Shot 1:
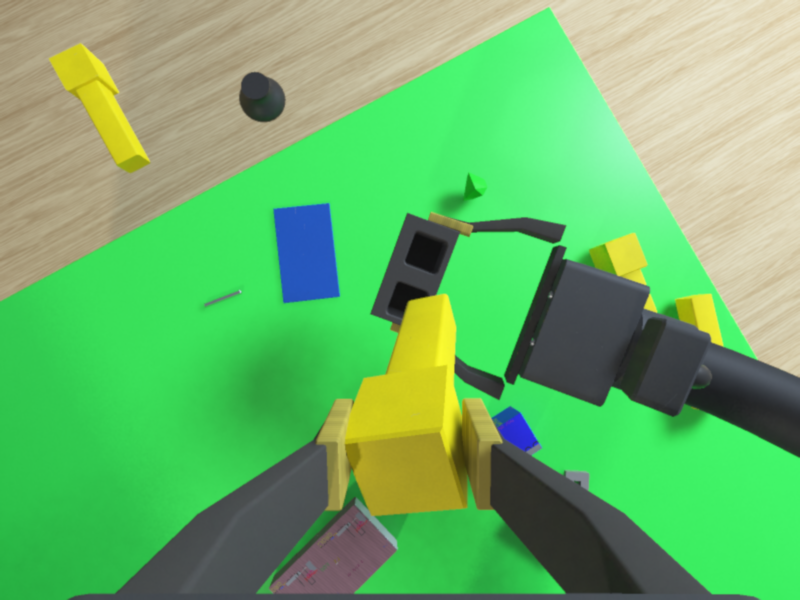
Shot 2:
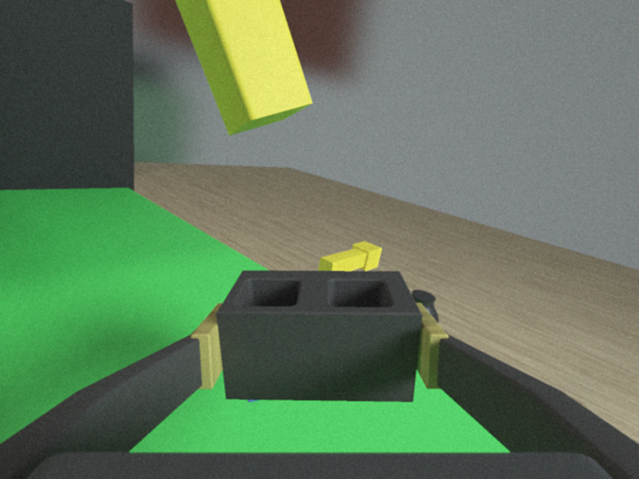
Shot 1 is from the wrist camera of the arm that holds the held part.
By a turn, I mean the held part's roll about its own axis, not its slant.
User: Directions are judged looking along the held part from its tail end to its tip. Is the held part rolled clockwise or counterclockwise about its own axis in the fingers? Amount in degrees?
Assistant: 15.1 deg counterclockwise
